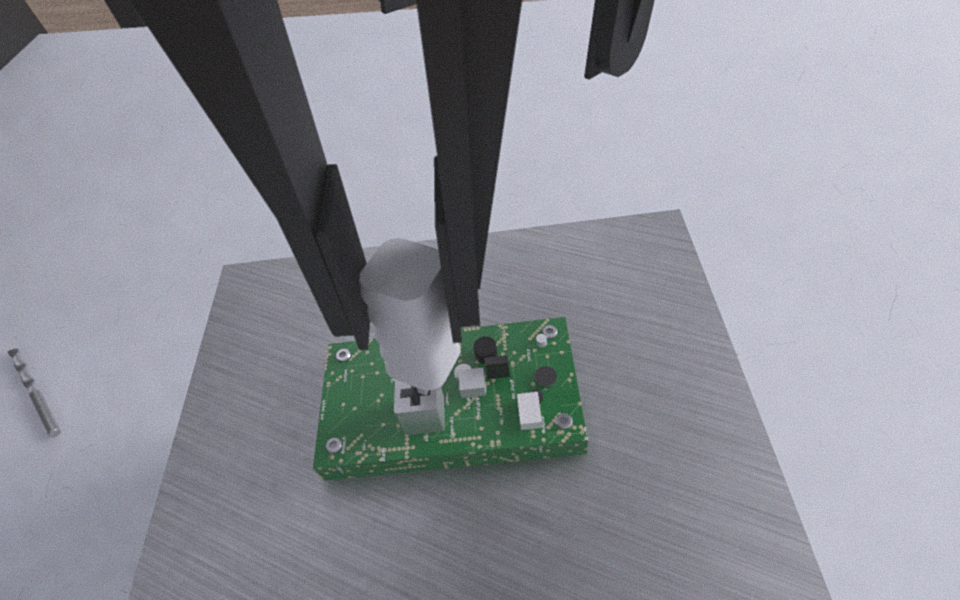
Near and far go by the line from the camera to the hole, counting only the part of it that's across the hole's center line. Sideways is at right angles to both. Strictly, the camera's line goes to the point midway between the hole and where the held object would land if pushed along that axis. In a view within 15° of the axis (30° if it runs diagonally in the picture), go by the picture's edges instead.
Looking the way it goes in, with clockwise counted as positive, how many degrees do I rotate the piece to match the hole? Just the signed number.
-27
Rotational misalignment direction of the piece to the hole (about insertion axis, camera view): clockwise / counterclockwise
clockwise
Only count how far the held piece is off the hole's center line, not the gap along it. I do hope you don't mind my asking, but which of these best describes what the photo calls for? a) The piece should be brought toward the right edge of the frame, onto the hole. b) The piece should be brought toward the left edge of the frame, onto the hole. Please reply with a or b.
b
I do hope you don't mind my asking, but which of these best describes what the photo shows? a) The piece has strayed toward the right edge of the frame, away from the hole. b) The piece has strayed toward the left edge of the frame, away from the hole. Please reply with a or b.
a
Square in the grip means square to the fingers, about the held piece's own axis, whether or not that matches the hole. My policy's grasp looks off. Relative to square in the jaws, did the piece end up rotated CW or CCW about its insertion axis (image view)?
CW
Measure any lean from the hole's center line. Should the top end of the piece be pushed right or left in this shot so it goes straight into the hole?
Left.
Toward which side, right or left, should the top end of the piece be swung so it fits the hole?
left
